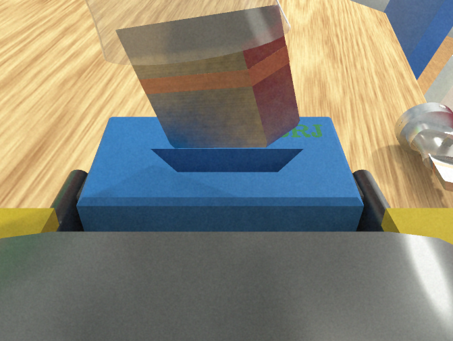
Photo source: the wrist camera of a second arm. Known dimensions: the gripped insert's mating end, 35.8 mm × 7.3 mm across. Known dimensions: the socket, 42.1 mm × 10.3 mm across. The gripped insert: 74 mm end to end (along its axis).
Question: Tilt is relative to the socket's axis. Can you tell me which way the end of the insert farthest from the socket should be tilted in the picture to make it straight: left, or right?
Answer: Right
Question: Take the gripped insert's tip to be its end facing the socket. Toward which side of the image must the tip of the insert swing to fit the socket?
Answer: Left
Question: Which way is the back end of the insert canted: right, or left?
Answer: It's canted left.
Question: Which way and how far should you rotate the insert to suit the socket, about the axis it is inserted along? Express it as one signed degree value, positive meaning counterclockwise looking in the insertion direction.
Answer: +19°
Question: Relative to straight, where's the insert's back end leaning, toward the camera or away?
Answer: It's leaning toward the camera.
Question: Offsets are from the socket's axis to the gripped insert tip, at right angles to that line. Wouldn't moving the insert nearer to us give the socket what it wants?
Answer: No
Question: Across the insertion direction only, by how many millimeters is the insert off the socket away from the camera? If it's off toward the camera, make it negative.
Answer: -6.3 mm
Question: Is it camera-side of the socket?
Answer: Yes.
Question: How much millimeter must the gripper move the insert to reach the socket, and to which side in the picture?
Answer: 1.2 mm to the right
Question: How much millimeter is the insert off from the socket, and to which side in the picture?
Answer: 1.2 mm to the left
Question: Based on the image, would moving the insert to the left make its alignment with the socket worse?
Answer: Yes
